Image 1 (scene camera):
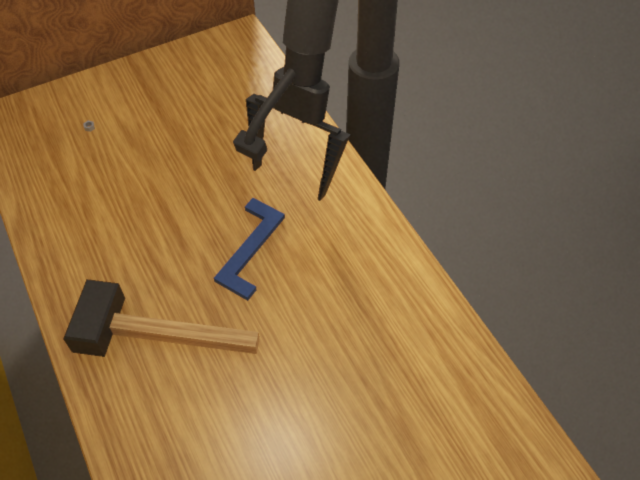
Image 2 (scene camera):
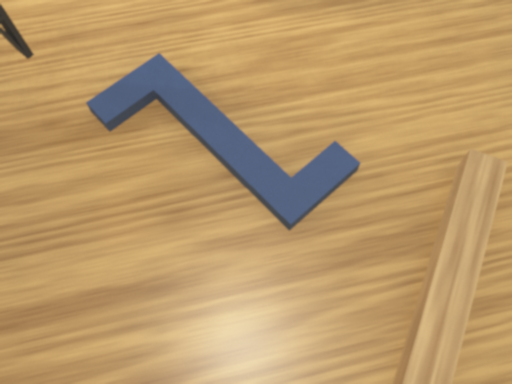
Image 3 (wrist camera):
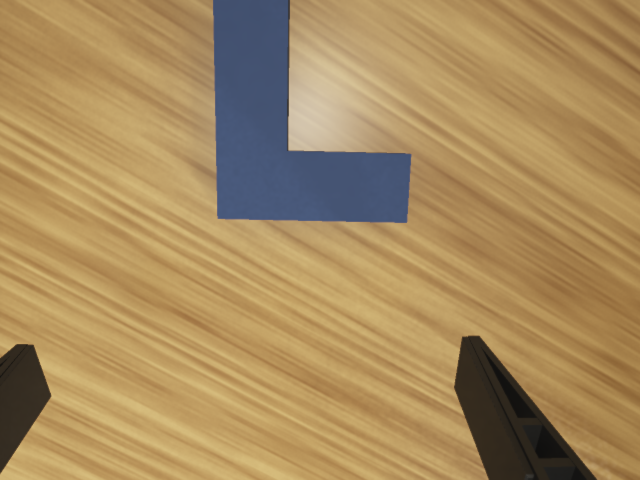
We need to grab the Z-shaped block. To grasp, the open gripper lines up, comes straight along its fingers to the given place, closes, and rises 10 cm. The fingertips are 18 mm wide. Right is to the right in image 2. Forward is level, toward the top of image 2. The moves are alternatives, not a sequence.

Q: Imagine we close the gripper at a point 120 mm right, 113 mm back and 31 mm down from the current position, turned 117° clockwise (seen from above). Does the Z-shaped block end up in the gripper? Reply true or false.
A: false

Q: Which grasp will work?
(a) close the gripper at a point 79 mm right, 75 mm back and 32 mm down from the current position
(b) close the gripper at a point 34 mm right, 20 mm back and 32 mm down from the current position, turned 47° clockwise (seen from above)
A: (a)

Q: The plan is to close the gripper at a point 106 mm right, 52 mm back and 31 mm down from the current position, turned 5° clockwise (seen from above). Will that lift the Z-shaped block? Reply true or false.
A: true

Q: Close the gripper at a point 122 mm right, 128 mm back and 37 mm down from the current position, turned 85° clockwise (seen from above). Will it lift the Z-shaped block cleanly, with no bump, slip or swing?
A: No.

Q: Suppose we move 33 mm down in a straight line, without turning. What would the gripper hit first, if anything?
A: Nothing

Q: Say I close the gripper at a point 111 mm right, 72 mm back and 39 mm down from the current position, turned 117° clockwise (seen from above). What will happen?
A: A finger hits the Z-shaped block on the way in.

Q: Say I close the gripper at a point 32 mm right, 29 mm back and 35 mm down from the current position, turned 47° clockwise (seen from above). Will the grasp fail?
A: Yes.

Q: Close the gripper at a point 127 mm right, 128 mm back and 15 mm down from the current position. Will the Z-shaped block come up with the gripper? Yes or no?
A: No

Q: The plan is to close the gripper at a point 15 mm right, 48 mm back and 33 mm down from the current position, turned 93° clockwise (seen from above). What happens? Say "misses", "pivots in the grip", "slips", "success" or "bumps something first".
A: success

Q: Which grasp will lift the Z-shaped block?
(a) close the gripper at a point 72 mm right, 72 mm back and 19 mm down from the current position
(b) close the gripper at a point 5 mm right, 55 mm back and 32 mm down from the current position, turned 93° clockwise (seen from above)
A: (b)

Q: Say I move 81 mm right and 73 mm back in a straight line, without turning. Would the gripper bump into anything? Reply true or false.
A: false

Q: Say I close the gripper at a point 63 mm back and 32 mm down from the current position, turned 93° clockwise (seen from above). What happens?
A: It's held firmly, and lifts cleanly.
